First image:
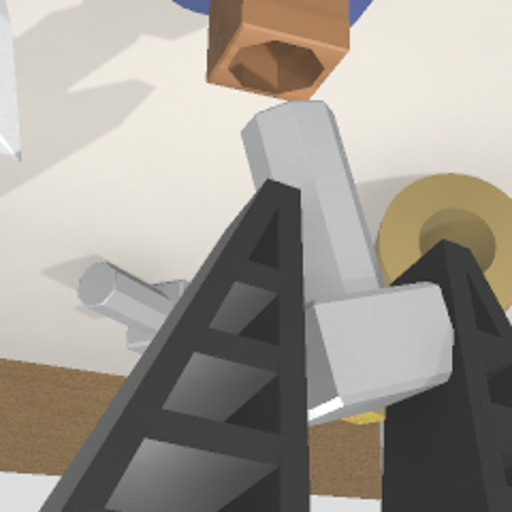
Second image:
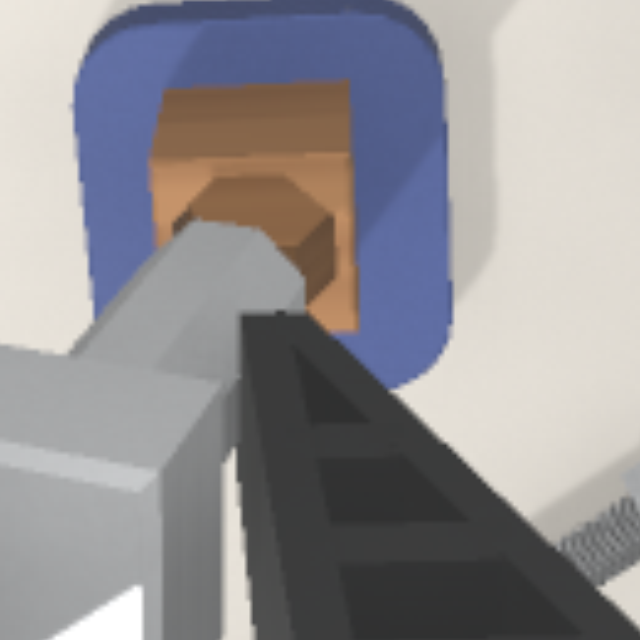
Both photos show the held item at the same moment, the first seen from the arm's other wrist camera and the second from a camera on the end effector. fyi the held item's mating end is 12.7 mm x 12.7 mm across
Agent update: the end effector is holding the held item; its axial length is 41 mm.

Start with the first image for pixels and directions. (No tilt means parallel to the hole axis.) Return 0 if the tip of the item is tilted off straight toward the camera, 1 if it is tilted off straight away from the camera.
0

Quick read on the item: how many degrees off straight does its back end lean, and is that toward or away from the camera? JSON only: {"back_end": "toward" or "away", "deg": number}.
{"back_end": "away", "deg": 6}

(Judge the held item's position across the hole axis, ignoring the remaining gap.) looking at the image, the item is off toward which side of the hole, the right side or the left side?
the right side

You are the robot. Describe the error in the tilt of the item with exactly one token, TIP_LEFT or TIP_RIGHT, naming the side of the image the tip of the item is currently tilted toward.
TIP_LEFT

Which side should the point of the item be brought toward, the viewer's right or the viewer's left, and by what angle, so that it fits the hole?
The viewer's right, 15°

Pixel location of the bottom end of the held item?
(286, 120)

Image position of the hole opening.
(276, 68)

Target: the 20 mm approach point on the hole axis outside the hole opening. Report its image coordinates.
(274, 192)

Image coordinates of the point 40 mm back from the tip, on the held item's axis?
(364, 396)

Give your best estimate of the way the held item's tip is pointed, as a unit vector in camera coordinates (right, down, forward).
[-0.27, -0.92, 0.29]

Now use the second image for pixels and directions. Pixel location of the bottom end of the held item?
(228, 295)

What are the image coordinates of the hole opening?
(254, 249)

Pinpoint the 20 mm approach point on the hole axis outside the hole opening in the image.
(244, 366)

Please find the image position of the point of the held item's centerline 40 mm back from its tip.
(18, 574)

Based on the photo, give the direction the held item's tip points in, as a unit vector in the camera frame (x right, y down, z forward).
[0.39, -0.38, 0.84]

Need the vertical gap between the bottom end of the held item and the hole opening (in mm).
8 mm

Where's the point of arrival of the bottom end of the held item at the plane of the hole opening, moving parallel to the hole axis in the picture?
(233, 250)

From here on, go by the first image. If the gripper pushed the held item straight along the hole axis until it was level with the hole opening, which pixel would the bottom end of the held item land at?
(287, 71)

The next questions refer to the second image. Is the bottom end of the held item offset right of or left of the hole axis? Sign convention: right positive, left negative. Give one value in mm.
-2
